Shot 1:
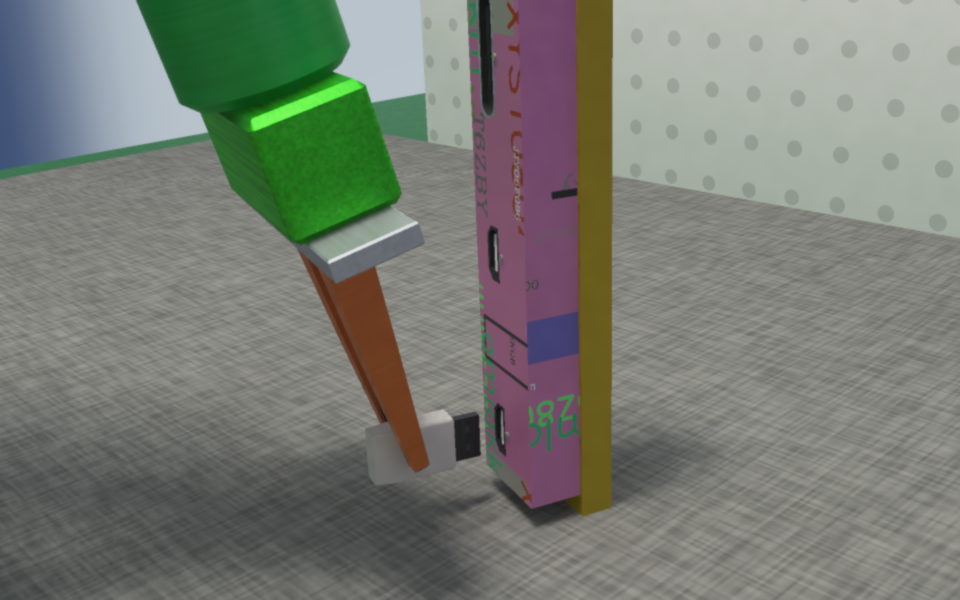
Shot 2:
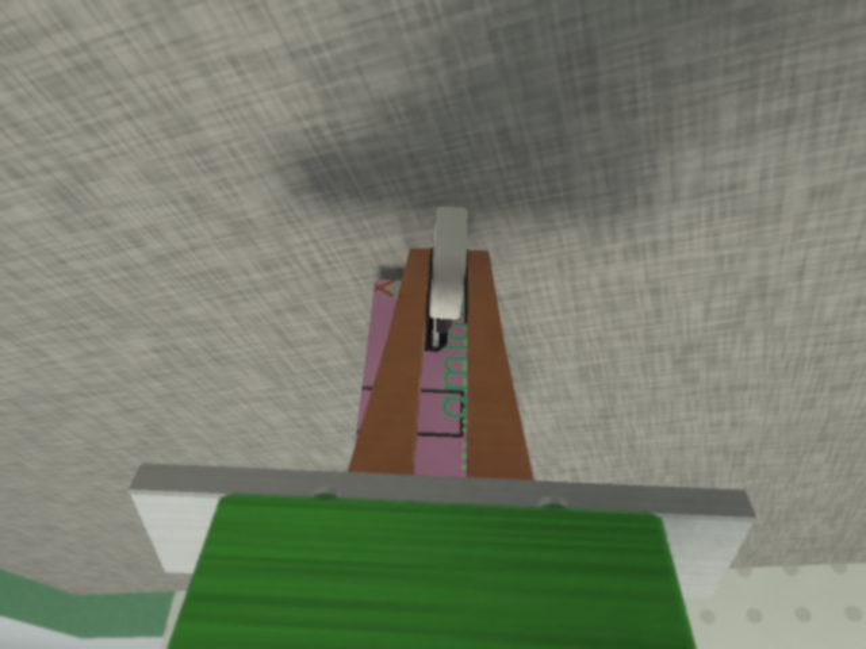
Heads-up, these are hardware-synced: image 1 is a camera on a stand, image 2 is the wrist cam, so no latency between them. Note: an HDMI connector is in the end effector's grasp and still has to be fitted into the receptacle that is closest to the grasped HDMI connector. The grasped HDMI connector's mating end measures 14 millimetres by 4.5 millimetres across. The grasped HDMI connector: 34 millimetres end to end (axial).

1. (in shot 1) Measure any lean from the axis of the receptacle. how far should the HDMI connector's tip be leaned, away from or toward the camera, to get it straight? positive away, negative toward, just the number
+2°

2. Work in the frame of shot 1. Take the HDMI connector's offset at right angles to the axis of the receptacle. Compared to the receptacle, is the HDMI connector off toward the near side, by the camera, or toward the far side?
Toward the far side, 2.2 mm.
